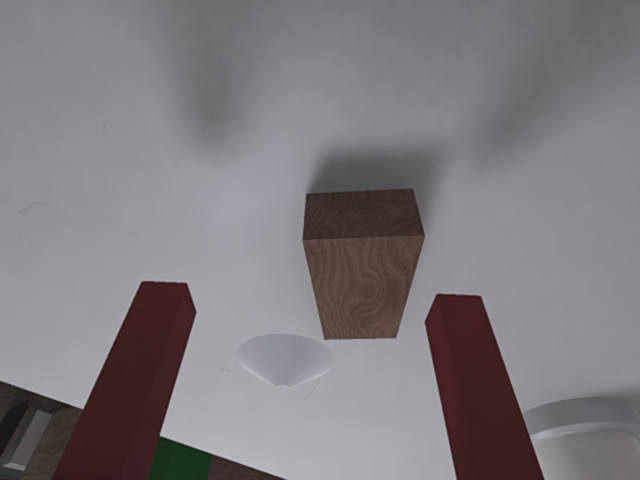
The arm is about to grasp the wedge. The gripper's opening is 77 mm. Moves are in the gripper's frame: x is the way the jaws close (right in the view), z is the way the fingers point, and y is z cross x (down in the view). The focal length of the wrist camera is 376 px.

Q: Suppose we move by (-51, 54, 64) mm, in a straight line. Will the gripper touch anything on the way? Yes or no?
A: Yes
